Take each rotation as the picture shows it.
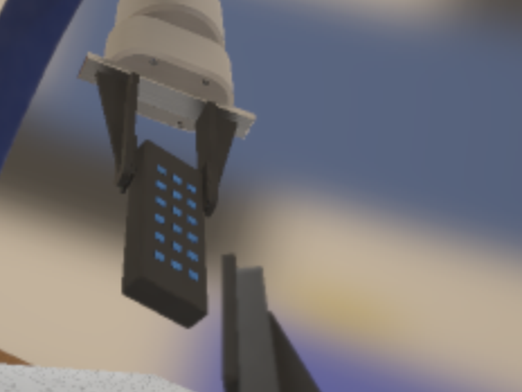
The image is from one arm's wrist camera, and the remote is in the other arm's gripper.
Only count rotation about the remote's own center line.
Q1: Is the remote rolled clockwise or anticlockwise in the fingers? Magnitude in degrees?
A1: Clockwise, 14°
